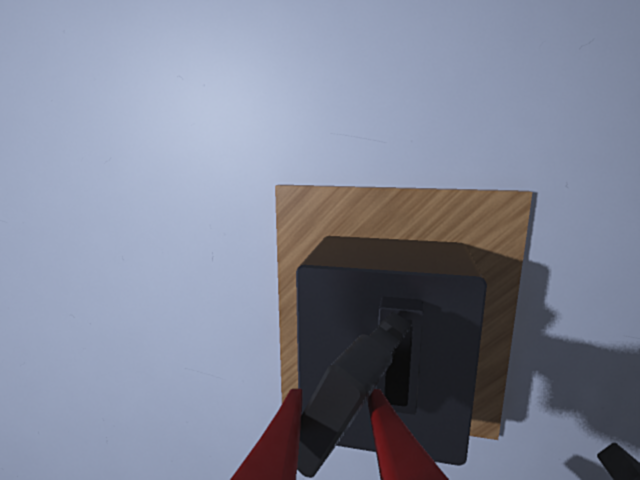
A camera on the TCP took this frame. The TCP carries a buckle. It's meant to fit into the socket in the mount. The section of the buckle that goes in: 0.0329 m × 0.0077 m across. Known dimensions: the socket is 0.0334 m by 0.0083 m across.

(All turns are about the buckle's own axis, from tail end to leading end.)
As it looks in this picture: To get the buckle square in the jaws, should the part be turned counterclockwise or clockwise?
Counterclockwise
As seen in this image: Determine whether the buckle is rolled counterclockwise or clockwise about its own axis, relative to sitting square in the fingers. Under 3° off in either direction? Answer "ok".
Clockwise
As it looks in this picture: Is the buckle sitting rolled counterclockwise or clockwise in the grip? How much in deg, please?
Clockwise, 25°
